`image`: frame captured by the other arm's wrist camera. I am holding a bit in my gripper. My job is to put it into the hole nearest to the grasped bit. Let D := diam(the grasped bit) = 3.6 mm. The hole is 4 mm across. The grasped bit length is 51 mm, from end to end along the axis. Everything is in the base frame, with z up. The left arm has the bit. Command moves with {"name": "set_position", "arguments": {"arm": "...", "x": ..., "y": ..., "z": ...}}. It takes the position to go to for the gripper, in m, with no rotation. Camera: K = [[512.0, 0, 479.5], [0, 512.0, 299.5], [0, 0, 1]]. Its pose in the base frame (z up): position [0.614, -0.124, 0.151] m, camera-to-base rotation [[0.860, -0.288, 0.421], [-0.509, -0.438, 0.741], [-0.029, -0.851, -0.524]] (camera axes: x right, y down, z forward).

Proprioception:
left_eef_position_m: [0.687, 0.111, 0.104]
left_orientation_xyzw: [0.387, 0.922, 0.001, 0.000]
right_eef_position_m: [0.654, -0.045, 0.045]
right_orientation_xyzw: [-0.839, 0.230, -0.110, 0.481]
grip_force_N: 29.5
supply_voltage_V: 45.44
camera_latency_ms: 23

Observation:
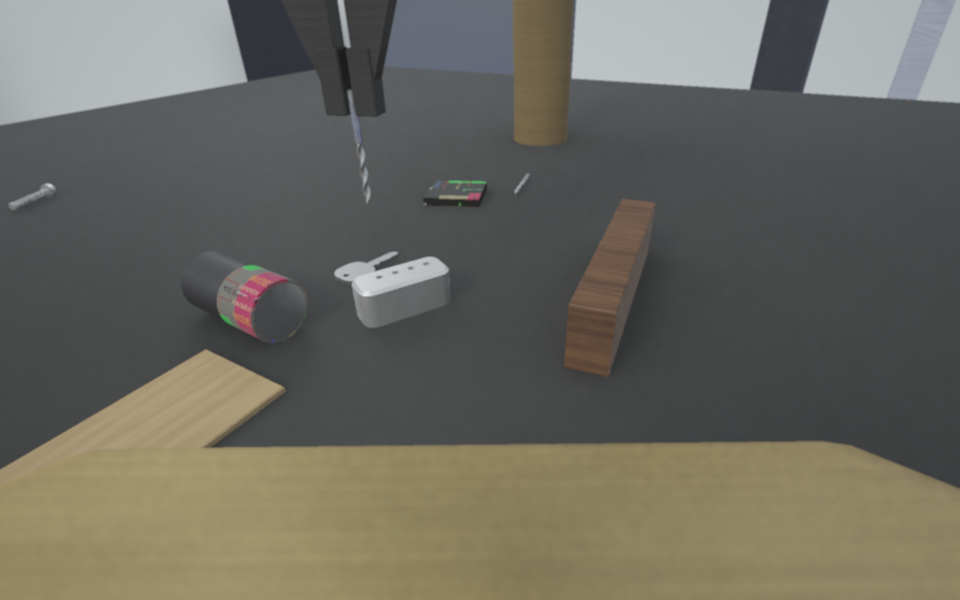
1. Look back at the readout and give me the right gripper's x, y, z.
[0.654, -0.045, 0.045]
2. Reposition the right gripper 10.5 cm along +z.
{"name": "set_position", "arguments": {"arm": "right", "x": 0.654, "y": -0.045, "z": 0.150}}
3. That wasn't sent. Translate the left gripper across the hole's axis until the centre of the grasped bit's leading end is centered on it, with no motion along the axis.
{"name": "set_position", "arguments": {"arm": "left", "x": 0.687, "y": 0.111, "z": 0.104}}
